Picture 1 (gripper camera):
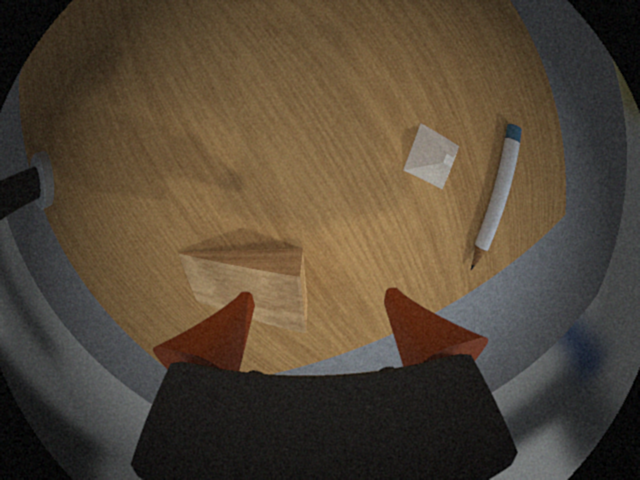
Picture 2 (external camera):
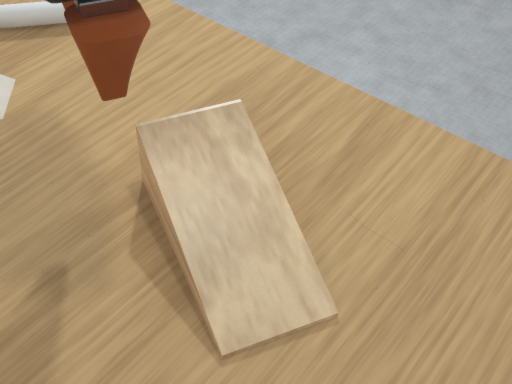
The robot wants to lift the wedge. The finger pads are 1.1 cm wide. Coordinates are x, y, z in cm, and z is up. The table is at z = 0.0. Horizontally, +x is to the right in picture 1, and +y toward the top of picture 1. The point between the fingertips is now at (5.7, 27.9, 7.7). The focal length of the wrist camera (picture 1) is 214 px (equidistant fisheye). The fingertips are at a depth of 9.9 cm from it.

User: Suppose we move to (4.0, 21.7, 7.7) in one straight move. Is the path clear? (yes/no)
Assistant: yes

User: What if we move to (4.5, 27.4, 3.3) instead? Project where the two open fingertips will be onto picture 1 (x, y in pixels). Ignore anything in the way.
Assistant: (252, 262) and (348, 260)

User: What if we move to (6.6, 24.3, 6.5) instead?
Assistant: (282, 330) and (383, 326)
